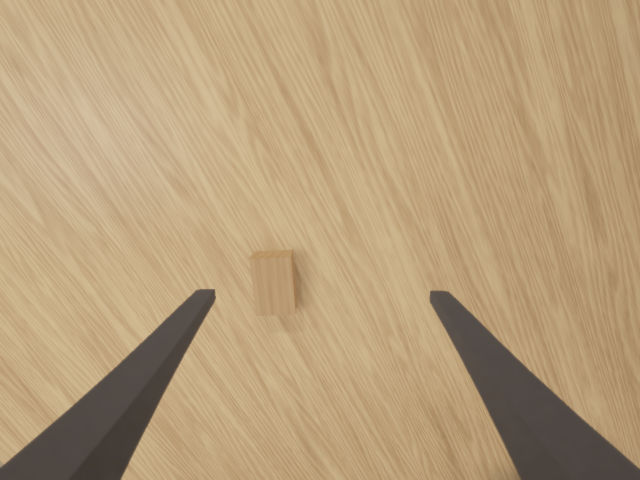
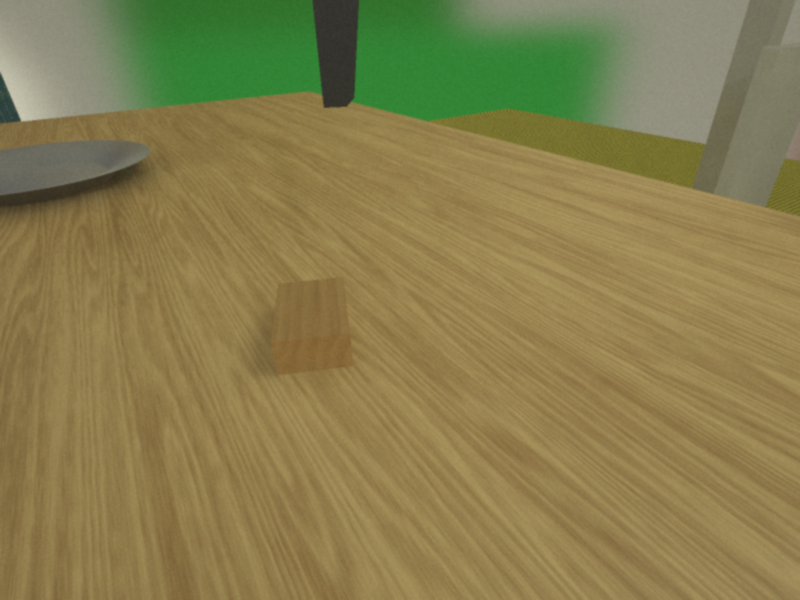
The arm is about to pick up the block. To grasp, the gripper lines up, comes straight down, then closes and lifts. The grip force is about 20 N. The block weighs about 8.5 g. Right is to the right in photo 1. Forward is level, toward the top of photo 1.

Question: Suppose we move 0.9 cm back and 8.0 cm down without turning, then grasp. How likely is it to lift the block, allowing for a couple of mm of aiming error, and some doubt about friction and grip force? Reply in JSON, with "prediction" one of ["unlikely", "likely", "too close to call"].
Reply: {"prediction": "unlikely"}
